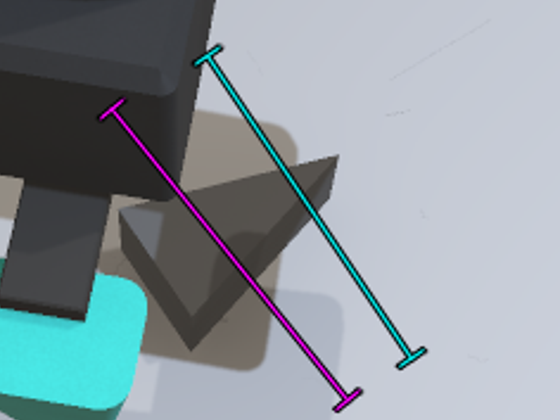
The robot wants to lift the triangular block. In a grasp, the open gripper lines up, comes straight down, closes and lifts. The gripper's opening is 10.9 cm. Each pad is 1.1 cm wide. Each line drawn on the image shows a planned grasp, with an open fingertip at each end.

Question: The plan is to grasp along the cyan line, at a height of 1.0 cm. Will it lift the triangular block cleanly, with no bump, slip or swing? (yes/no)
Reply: yes
